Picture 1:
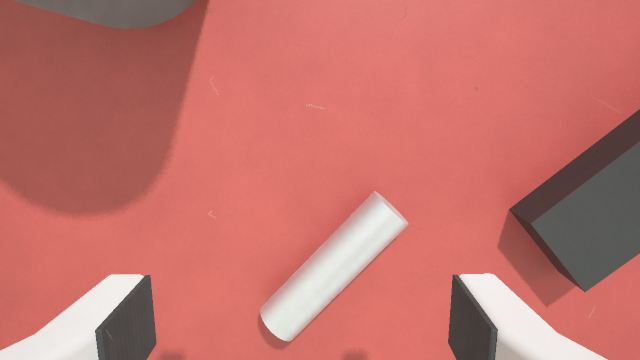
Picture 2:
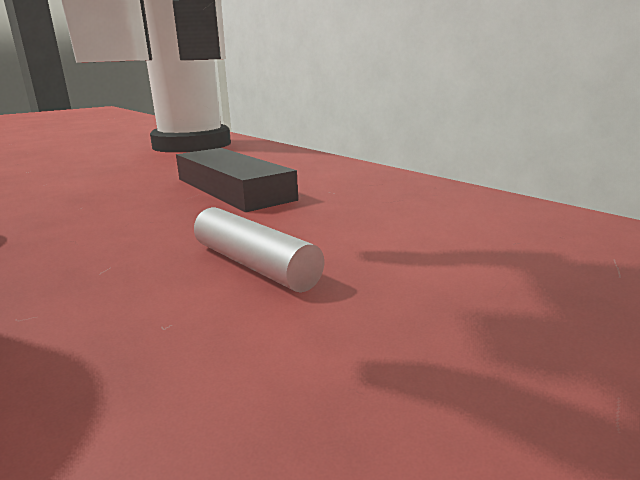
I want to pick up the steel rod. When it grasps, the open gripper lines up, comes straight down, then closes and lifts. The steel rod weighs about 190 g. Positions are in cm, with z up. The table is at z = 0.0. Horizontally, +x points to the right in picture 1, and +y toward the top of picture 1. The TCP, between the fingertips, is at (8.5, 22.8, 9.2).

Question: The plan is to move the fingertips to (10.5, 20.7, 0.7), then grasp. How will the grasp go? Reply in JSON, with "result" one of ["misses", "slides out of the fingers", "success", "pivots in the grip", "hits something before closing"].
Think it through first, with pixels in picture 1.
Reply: Open fingertips: (270, 258) and (435, 257)
Their height above the table: 0.7 cm
Way in: clear.
The fingers overlap it by 1.3 cm from their tips.
Width at the pads: 4.1 cm
Once gripped, the pads press on it head-on.
Weight: about 190 g
Center of mass: (332, 266), 0.4 cm horizontally from the middle of where it's gripped
The pads can hold that.
Answer: {"result": "success"}
